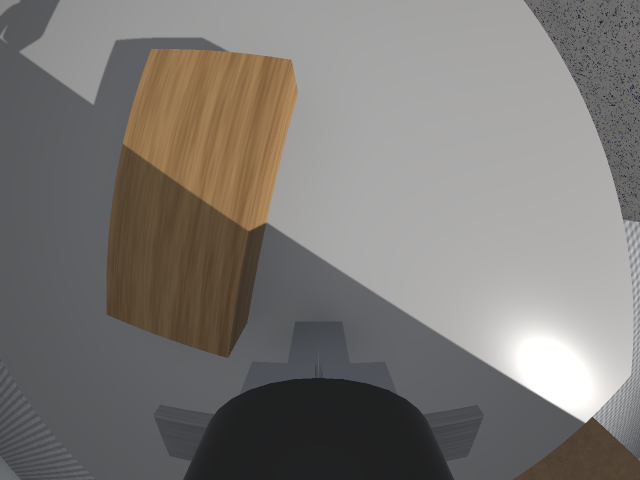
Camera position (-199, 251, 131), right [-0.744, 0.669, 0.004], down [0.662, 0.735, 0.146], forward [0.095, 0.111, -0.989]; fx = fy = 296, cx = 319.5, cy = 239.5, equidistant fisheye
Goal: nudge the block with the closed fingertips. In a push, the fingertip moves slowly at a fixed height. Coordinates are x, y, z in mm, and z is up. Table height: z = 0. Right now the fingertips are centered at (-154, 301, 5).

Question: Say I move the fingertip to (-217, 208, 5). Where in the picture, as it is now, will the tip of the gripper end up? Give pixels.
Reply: (284, 96)

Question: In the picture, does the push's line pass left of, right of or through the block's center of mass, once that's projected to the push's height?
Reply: Right of it

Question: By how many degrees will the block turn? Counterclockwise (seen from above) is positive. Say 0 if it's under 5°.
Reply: 14
